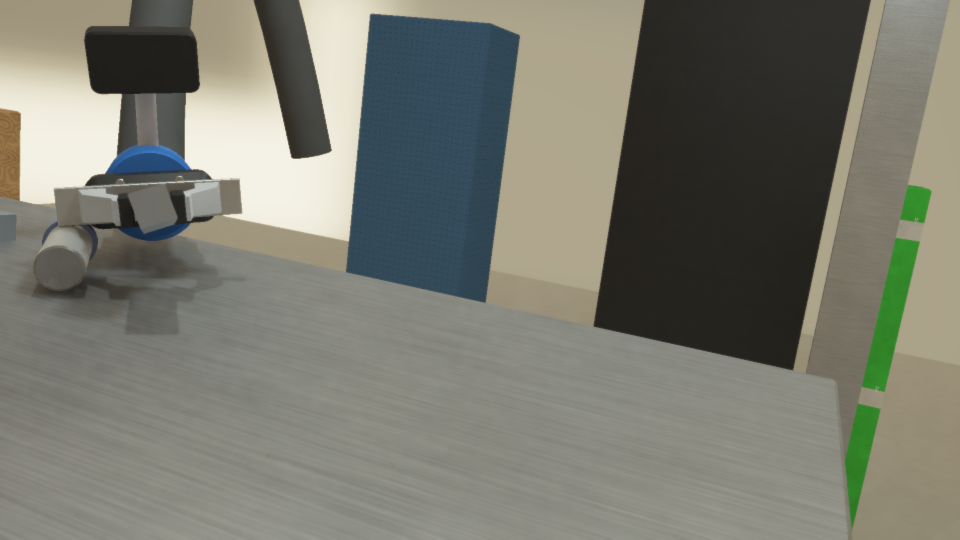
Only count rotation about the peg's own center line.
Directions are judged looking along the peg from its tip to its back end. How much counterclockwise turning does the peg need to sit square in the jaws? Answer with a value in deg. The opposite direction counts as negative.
-14
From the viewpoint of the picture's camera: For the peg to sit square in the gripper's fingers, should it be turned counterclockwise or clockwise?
clockwise
